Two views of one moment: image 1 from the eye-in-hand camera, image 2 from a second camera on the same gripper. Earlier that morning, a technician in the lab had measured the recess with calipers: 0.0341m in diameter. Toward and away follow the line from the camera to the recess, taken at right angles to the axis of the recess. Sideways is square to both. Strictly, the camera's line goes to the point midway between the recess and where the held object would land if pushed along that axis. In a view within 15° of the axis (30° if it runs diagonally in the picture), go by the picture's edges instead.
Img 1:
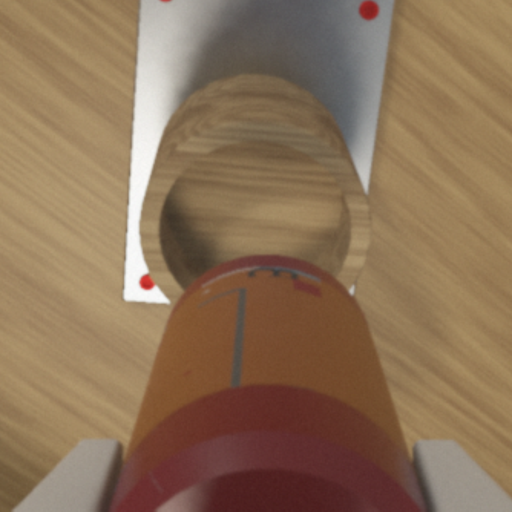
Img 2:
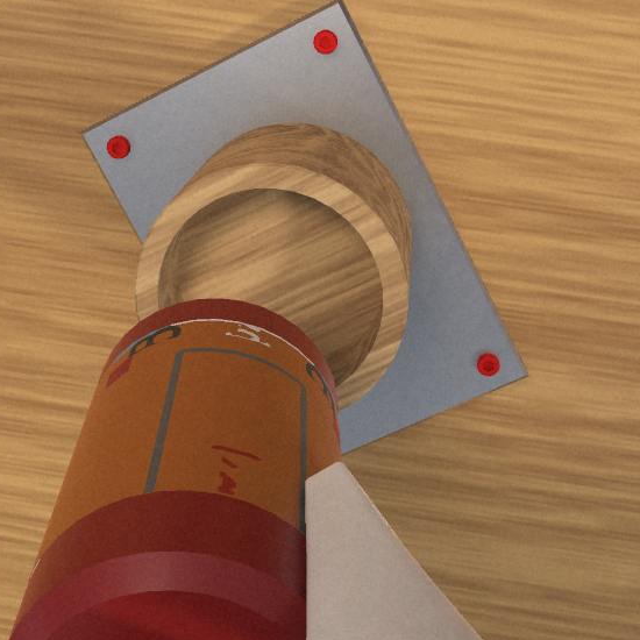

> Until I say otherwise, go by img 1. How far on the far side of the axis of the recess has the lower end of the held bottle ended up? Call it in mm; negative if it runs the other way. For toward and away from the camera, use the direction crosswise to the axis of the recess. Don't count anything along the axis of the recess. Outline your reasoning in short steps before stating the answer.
Img 1: leading end at (266, 350), recess at (255, 233)
Img 2: leading end at (218, 400), recess at (269, 299)
Let g be the gap along the axis, d the offset away from img 1's camera, and s the offset to the right in img 1
s ≈ 0.7 mm
In img 1 it looks 15.7 mm out along the axis: 0.39 g + 0.92 d - 0.01 s = 15.7
In img 2 it looks 13.3 mm out along the axis: 0.34 g - 0.5 d + 0.79 s = 13.3
Solving: g = 38.6 mm, d = 0.7 mm
So: 0.7
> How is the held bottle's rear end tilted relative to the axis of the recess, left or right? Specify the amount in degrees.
Left, 1°
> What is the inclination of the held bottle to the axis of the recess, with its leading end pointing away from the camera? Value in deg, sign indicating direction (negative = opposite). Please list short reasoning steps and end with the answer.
If it were straight, the held bottle would be seen about 31° from end-on
It's seen about 23° from end-on
Its rear end leans 31 - 23 = 8° closer to the camera, so its leading end points farther from the camera
So: 8
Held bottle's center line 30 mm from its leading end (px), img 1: (267, 468)
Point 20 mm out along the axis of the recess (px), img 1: (258, 284)
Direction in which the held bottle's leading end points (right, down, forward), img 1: [0.02, -0.17, 0.99]
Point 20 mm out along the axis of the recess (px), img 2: (249, 346)
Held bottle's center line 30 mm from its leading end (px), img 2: (196, 555)
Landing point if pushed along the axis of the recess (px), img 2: (262, 298)
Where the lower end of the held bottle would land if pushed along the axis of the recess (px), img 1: (259, 236)
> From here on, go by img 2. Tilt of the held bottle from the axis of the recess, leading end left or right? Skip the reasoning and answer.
Left
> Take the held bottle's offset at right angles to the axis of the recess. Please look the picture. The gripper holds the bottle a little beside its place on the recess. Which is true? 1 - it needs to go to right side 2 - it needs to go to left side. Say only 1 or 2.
1
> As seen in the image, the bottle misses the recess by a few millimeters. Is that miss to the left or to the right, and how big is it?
To the left, 1.0 mm
